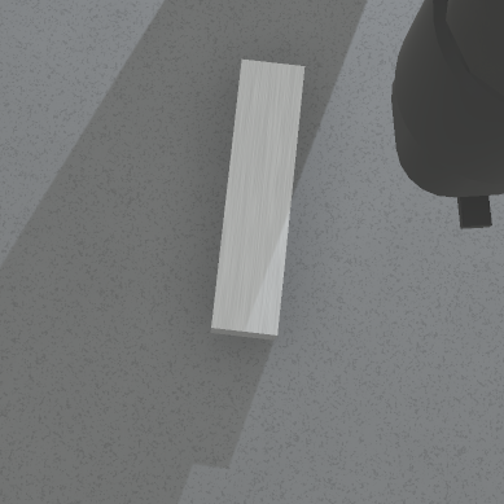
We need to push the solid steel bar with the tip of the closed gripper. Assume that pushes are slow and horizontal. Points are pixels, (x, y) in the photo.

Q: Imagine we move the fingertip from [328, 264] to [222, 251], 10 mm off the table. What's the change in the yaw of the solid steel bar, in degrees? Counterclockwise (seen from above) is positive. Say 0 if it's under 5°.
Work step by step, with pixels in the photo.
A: In the photo, it goes mostly left.
The center of mass is at [257, 199].
The push's line passes below the center of mass.
Pushing left, below the center of mass, turns it clockwise.
Answer: -27
